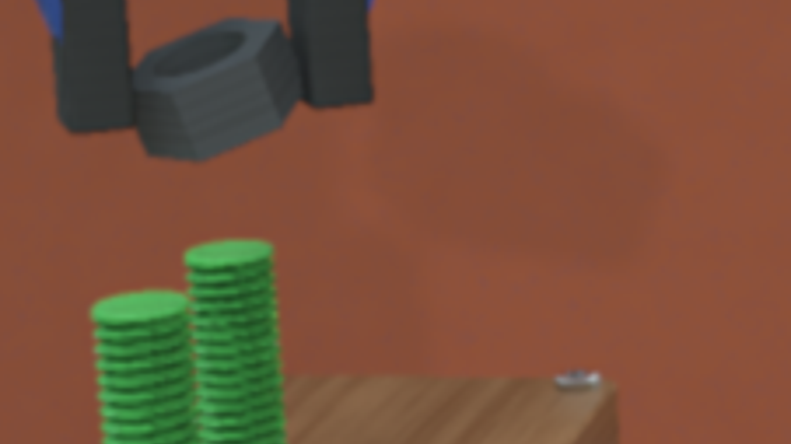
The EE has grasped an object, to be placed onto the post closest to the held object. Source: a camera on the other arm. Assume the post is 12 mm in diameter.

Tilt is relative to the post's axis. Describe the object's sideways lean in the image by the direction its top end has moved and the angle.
Left, 17.2°

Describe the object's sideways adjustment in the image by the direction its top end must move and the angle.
Right, 17.2°

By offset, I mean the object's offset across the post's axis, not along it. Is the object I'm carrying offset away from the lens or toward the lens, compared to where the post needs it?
It's offset toward the lens.

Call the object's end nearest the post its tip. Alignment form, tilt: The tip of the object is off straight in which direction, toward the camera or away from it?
The tip is off straight by 11.6° away from the camera.

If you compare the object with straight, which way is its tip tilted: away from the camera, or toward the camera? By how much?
Away from the camera, 11.6 degrees
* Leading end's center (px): (228, 123)
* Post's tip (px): (229, 250)
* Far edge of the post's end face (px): (228, 241)
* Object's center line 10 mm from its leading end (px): (200, 55)
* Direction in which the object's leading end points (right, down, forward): [0.30, 0.88, 0.36]
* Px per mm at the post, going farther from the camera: 1.6
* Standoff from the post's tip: 17 mm
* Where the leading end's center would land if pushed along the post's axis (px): (238, 256)
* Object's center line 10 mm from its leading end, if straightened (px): (223, 46)
